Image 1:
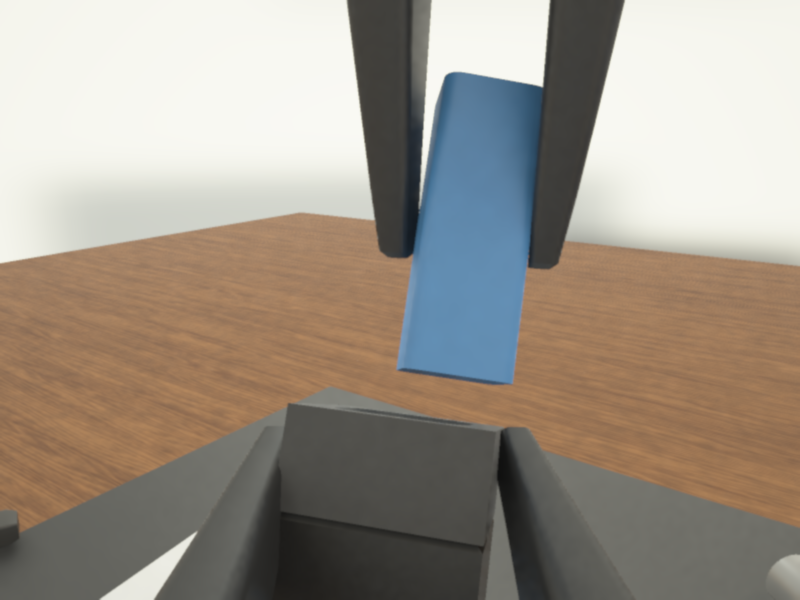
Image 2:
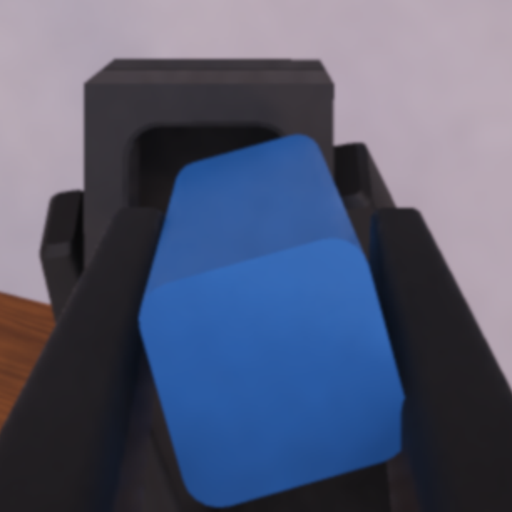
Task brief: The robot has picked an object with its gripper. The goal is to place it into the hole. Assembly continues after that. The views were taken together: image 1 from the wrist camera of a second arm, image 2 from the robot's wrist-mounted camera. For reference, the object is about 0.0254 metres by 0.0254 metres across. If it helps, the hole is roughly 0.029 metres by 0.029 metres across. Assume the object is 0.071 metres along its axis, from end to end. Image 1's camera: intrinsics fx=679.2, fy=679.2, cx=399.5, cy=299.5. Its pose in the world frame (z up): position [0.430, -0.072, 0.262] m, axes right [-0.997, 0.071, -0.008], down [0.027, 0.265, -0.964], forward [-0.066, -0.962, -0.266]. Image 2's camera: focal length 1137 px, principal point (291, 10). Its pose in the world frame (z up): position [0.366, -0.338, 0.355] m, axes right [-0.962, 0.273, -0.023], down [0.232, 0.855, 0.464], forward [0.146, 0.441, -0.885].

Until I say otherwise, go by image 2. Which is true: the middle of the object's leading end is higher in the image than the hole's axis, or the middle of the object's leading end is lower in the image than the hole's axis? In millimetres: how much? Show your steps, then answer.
Tip at (262, 220), hole at (209, 207)
Gap along the axis ≈ 10.6 mm
Pushed straight in, it lands at (261, 206)
Its miss has a component of 1.0 px toward the top of the picture
Scale that way ≈ 5.52 px/mm
Offset = 1.0 / 5.52 = 0.2 mm
So: Higher, 0.2 mm

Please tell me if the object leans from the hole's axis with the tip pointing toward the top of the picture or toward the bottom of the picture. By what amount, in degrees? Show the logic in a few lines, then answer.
Tip at (262, 220)
50 mm back along its center line: (270, 313)
If it were straight, that would be at (264, 316)
The difference has a component of 2.9 px toward the top of the picture
At about 7.8 px/mm, that's 2.9 / 7.8 = 0.4 mm
Its back end leans asin(0.4 / 50) = 0° that way
So: 0 degrees

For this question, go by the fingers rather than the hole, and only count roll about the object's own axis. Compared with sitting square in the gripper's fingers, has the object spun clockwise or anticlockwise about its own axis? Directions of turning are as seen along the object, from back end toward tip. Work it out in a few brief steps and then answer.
Across its tip, its midline runs from (189, 240) to (334, 200)
Square in the fingers, that would run from (187, 221) to (336, 220)
So it's rolled about 15° anticlockwise
So: Anticlockwise

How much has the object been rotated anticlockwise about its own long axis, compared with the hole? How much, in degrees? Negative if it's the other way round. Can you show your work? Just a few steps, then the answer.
Across its tip, its midline runs from (189, 240) to (334, 200)
Matched to the hole, that would run from (187, 221) to (336, 220)
So it's rolled about 15° anticlockwise
So: 15

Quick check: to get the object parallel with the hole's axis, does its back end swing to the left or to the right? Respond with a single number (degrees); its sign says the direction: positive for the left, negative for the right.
1

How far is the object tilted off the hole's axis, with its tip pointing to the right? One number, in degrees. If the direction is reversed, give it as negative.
-1
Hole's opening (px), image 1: (407, 416)
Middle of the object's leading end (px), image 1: (451, 377)
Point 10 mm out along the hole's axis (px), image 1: (412, 374)
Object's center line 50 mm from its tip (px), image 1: (478, 177)
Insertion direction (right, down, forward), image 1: [-0.13, 0.98, -0.14]
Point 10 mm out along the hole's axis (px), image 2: (206, 221)
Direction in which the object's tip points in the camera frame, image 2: [-0.05, -0.05, 1.00]
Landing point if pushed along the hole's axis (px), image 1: (446, 421)
